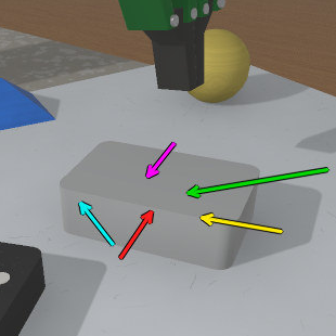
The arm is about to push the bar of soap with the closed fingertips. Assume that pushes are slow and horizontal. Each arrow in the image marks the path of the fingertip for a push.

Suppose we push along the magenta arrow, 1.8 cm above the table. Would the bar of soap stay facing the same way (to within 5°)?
No.
